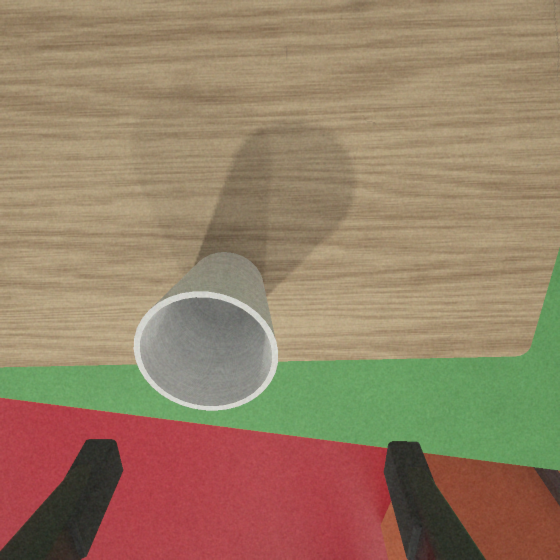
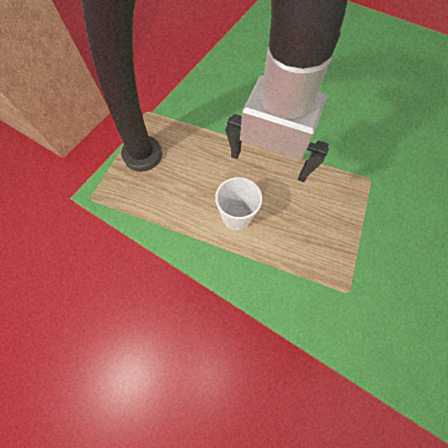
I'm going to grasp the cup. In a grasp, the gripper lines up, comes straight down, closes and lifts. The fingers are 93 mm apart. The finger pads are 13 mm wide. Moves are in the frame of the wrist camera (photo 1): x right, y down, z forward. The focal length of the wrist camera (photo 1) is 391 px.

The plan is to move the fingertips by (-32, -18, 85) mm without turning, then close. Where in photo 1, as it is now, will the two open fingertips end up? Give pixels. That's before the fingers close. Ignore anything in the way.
(125, 355) and (288, 356)

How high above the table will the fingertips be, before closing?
94 mm

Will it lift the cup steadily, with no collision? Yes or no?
No

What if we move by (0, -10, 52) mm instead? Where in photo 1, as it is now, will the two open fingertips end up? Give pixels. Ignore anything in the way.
(164, 385) and (356, 386)

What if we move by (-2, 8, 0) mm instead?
(113, 479) and (378, 481)

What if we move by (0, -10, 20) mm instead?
(140, 408) and (372, 409)

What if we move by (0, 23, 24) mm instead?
(144, 486) and (369, 488)

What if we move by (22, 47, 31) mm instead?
(200, 533) and (417, 534)

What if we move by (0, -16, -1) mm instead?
(119, 411) and (385, 413)

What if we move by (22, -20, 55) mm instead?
(210, 365) and (399, 366)
